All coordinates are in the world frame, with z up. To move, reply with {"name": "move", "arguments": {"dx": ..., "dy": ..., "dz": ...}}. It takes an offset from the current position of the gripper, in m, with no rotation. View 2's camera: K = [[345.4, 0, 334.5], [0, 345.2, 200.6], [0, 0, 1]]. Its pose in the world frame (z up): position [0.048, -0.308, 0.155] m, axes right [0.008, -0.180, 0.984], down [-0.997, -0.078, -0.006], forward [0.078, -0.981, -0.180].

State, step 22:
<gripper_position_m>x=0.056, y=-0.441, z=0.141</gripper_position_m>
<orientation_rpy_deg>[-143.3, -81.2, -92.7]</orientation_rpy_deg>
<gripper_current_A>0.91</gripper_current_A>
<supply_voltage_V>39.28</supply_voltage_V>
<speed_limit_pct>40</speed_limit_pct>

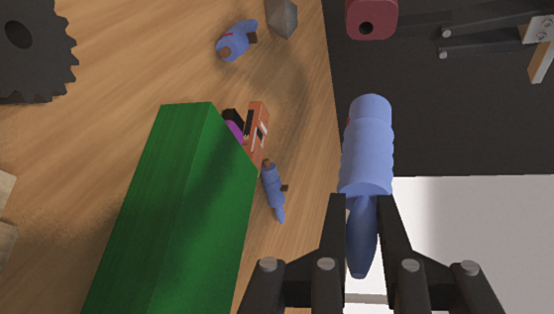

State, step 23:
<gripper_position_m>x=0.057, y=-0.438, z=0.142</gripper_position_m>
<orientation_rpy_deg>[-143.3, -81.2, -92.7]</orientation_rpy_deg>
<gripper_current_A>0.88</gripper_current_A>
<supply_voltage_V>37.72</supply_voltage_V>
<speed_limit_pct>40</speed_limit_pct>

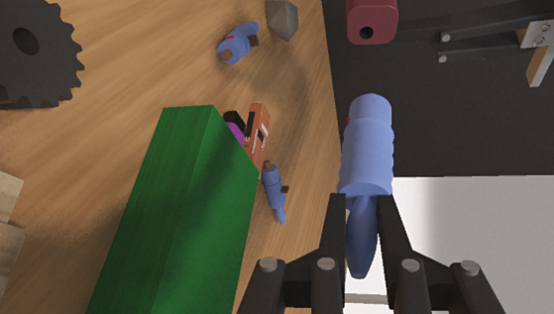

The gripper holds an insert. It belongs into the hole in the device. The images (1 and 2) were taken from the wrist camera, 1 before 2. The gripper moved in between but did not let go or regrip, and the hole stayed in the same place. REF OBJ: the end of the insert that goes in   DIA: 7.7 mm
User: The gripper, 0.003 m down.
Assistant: {"name": "move", "arguments": {"dx": 0.000, "dy": 0.000, "dz": -0.003}}

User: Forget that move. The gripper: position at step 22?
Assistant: x=0.056, y=-0.441, z=0.141
